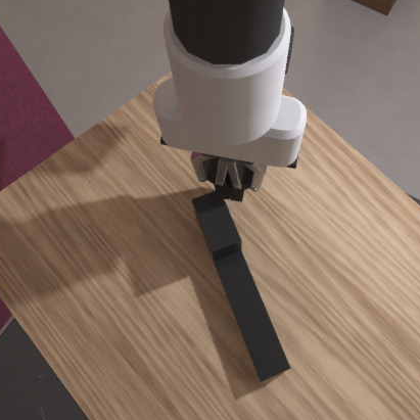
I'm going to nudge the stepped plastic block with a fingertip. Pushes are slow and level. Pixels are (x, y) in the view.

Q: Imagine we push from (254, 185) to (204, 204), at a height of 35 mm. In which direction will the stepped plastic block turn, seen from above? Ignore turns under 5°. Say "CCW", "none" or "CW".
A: CCW
